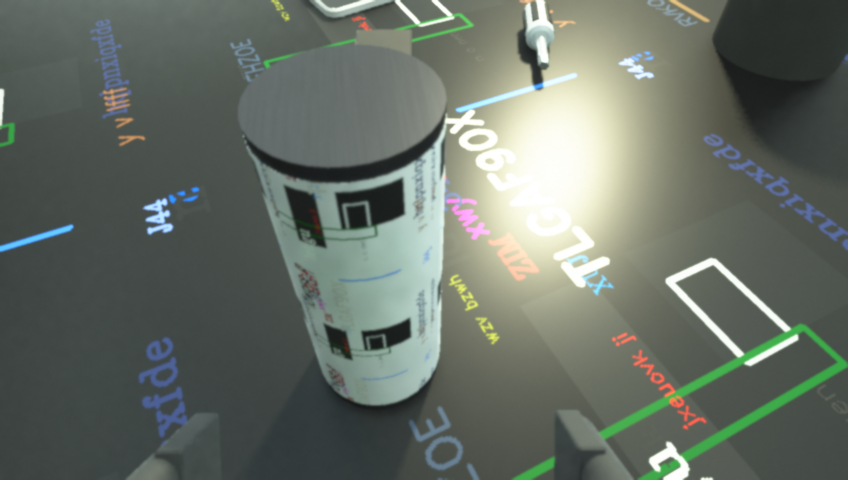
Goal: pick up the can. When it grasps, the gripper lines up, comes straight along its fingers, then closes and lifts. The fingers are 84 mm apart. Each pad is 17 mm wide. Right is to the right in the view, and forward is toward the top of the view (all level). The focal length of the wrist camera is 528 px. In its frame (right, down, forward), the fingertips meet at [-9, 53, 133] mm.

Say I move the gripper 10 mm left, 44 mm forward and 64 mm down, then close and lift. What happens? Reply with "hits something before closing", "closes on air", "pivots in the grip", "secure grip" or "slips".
slips
